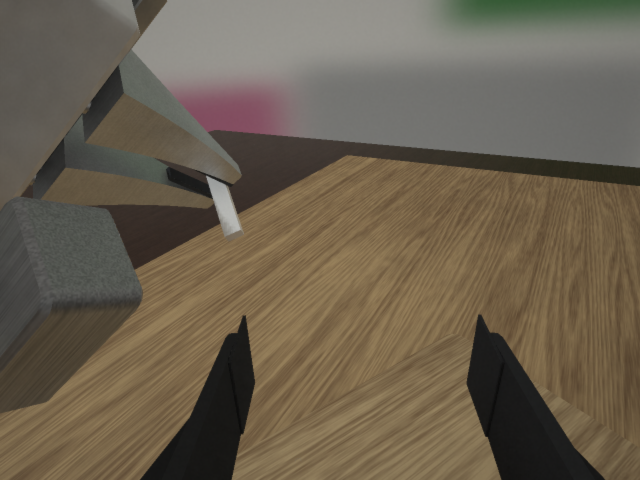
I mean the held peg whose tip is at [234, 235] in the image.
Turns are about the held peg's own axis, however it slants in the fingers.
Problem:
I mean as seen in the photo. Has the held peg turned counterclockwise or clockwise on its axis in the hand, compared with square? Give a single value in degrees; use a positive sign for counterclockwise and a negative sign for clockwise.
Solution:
-26
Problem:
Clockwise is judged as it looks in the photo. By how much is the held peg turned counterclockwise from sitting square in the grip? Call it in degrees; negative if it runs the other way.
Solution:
-26
